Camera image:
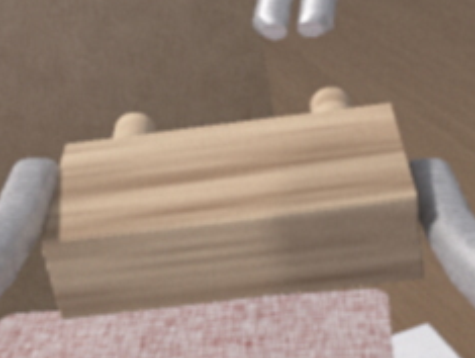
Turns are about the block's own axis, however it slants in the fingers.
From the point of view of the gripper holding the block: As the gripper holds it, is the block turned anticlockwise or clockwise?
Anticlockwise
